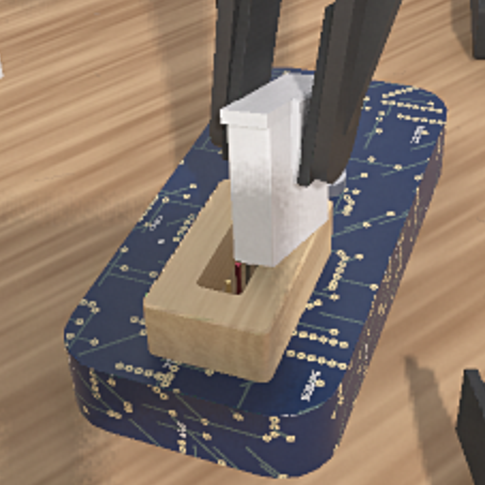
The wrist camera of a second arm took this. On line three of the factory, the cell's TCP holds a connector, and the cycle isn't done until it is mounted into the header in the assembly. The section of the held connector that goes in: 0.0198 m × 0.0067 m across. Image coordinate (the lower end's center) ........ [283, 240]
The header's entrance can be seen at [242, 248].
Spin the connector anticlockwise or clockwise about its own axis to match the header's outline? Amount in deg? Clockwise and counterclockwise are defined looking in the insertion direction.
Anticlockwise, 7 deg
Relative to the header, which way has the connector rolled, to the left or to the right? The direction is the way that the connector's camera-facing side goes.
Left
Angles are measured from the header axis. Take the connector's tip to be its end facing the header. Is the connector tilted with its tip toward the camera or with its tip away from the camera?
It's tilted 17° with its tip toward the camera.
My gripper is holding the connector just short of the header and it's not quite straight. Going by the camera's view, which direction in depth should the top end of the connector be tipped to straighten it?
Toward the camera
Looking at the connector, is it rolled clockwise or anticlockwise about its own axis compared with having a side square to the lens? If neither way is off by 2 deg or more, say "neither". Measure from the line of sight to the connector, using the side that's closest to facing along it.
Clockwise
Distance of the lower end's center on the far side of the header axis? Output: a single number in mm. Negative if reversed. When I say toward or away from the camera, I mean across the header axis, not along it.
-2
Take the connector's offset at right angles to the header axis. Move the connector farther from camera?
Yes
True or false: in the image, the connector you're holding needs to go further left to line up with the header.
True
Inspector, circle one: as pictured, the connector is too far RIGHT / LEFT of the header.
Right
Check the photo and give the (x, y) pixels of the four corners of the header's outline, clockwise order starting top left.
[243, 205], [286, 213], [241, 296], [194, 285]
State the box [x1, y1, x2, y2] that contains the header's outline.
[194, 205, 286, 296]
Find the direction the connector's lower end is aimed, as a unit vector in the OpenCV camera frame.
[0.05, 0.94, 0.35]
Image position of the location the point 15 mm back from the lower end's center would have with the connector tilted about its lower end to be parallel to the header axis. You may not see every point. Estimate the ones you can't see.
[281, 159]
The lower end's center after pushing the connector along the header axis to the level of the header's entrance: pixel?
[283, 254]
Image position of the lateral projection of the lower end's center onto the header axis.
[241, 233]
